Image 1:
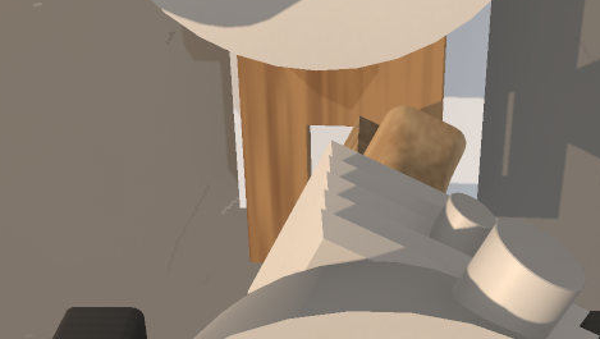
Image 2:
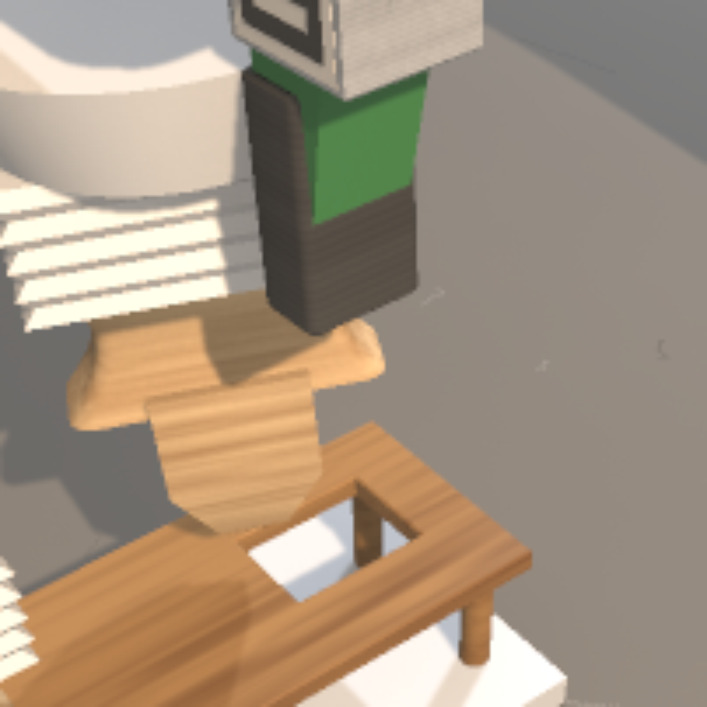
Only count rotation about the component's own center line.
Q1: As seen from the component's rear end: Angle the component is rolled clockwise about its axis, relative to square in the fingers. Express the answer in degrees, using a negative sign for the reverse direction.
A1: 27
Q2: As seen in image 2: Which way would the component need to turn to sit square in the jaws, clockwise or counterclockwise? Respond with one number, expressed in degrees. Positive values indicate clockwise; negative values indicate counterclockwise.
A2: -27
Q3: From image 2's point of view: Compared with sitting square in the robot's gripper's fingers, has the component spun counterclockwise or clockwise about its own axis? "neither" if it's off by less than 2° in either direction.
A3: clockwise
